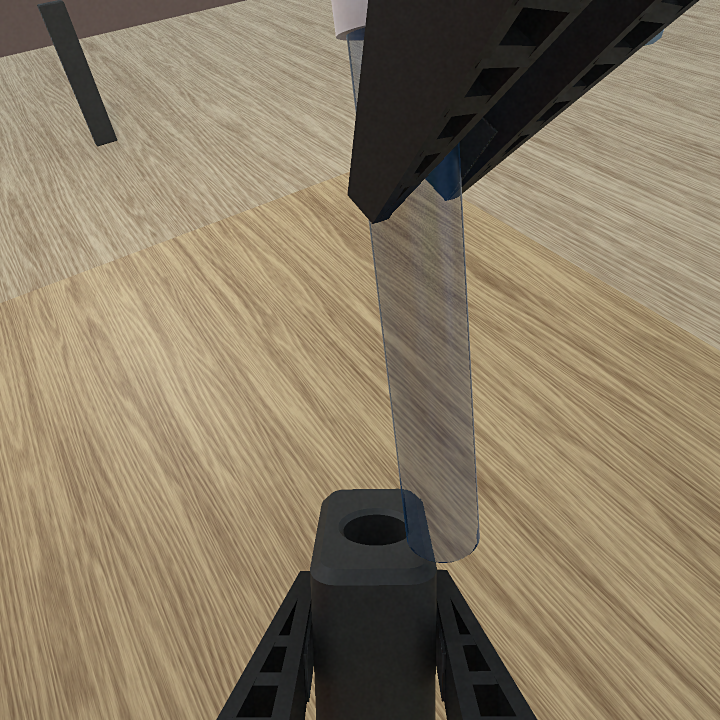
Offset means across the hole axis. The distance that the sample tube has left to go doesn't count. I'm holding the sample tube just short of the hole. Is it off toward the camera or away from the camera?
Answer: It's off toward the camera.
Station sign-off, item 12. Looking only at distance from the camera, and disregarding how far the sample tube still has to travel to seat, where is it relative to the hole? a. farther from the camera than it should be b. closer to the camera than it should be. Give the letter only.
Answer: b
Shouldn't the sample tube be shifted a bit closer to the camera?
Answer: No
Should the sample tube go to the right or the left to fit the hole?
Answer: It should go to the left.
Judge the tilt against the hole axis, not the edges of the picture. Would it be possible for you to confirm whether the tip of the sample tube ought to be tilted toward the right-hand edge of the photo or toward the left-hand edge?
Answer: It ought to be tilted toward the left-hand edge.
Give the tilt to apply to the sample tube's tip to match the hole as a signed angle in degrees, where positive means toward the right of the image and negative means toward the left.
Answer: -5°
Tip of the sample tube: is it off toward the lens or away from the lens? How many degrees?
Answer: Away from the lens, 12°
